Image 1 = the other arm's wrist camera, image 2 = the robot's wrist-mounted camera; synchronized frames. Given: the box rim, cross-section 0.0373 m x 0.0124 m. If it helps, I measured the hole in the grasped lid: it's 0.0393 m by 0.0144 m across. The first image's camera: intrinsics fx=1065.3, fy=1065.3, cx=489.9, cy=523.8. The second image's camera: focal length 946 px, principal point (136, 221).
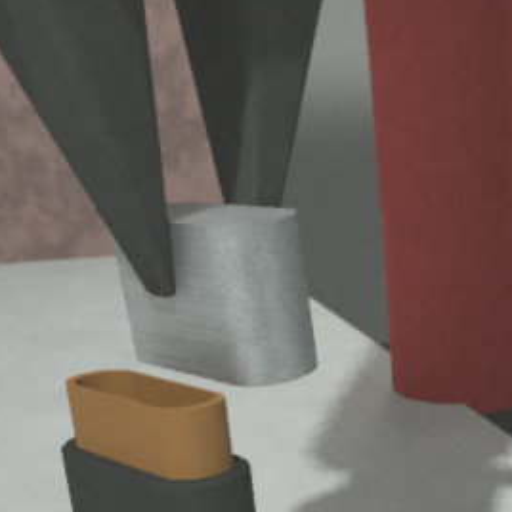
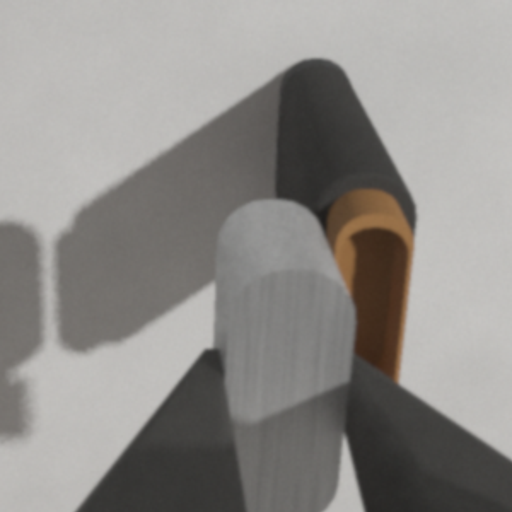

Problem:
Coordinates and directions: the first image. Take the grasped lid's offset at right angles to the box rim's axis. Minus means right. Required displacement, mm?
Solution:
14.4 mm
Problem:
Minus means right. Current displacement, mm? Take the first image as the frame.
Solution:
-14.4 mm
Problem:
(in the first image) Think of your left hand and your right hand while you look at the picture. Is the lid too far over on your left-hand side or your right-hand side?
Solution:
It's too far over on the right-hand side.
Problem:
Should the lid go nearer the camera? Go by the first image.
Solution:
Yes
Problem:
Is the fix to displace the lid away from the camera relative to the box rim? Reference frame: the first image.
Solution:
No
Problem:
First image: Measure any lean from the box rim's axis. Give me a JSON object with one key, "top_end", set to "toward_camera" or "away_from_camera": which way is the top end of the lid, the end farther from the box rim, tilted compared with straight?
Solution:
{"top_end": "toward_camera"}
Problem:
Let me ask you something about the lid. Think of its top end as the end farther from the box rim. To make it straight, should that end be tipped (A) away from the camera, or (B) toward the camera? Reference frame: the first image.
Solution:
A
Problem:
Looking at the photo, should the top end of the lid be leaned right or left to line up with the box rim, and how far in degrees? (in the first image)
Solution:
Right, 3°
